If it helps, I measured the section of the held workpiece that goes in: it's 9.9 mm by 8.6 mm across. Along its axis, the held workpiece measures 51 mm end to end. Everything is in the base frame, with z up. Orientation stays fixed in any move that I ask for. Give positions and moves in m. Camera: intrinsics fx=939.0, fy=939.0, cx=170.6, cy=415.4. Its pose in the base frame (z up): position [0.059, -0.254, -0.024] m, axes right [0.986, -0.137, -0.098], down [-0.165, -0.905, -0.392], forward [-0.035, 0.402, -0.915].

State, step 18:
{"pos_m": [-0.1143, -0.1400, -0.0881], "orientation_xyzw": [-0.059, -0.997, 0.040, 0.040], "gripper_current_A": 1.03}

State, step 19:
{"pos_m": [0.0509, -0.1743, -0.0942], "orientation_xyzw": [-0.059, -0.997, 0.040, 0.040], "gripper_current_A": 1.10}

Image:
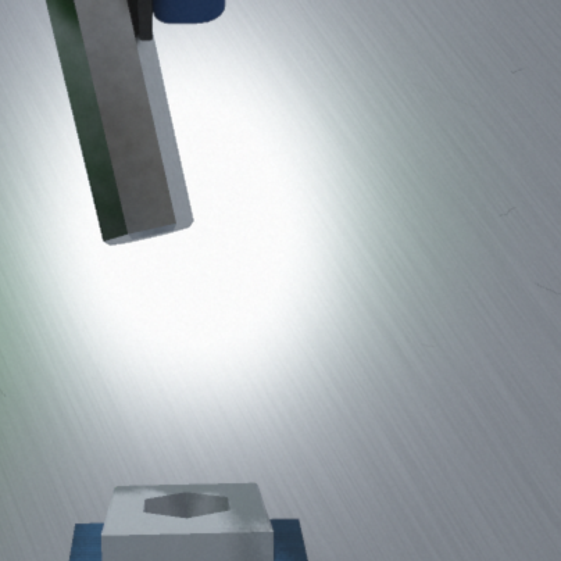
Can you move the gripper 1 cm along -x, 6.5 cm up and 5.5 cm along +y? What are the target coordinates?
[0.0409, -0.1193, -0.0292]
